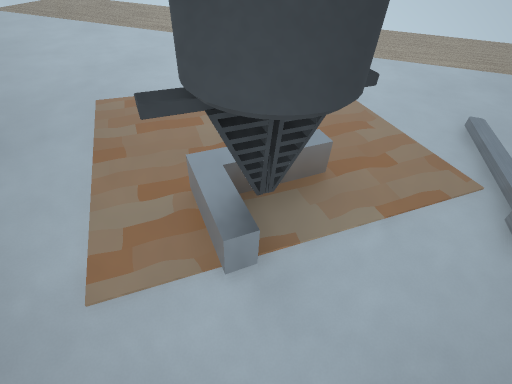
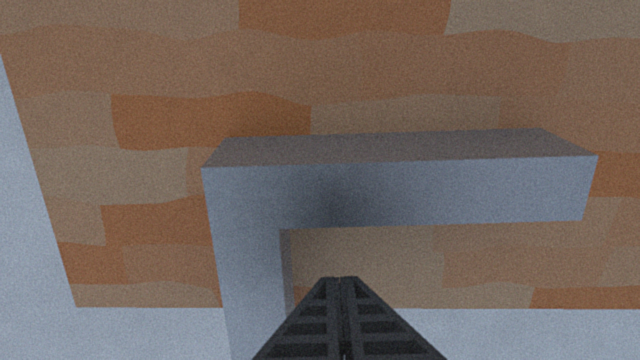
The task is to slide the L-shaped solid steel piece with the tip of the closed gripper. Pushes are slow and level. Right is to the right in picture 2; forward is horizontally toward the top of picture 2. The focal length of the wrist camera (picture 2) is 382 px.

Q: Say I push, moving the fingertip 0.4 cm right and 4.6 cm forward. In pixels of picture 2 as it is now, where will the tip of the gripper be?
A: (357, 136)

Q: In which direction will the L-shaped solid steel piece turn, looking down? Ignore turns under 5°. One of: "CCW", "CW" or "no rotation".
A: no rotation
